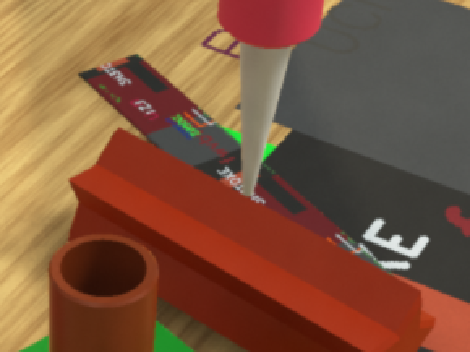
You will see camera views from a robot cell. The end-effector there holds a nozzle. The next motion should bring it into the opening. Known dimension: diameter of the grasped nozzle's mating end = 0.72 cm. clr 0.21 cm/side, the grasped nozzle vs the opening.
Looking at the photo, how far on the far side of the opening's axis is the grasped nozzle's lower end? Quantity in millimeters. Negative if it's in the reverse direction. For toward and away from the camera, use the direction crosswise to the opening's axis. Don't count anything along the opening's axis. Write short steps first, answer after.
Lower end at (247, 193), opening at (103, 267)
Gap along the axis ≈ 1.3 mm
Pushed straight in, it lands at (246, 200)
Its miss has a component of 76.9 px farther from the camera
Scale that way ≈ 4.72 px/mm
Offset = 76.9 / 4.72 = 16.3 mm
=> +16.3

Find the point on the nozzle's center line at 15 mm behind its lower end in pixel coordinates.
(258, 101)

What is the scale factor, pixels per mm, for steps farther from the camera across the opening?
5.0

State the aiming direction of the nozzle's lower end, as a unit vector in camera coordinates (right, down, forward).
[-0.01, 0.68, 0.73]

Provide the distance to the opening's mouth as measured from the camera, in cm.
18.5 cm
